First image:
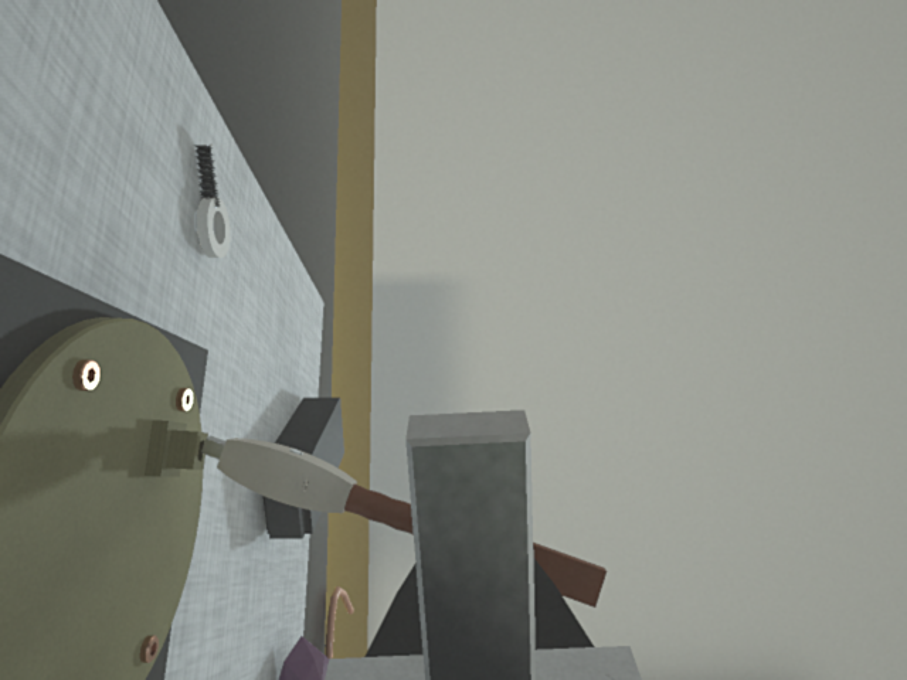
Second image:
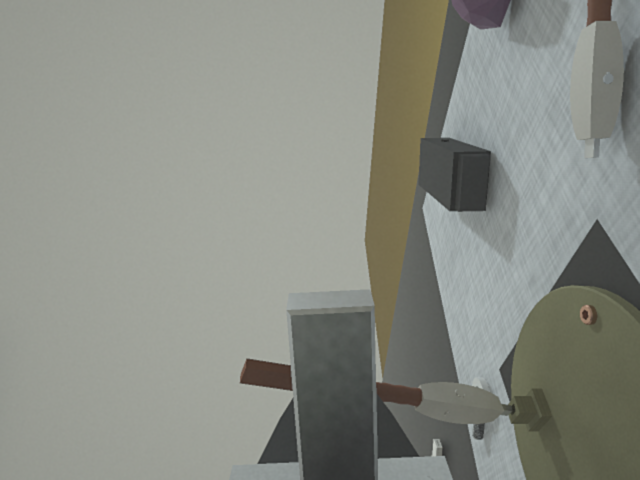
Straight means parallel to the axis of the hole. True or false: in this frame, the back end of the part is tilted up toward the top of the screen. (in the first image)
False
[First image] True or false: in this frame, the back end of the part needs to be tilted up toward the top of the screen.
True
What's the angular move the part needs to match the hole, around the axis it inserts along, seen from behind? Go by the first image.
7 degrees clockwise
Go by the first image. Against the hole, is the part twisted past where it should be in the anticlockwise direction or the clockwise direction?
anticlockwise
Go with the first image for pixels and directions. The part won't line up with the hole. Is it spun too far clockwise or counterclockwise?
It's spun 7° too far counterclockwise.
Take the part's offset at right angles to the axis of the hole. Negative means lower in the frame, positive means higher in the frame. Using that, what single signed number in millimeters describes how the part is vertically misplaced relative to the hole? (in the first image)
+1.4 mm
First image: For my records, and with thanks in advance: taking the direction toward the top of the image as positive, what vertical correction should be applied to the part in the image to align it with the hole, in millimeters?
-1.4 mm
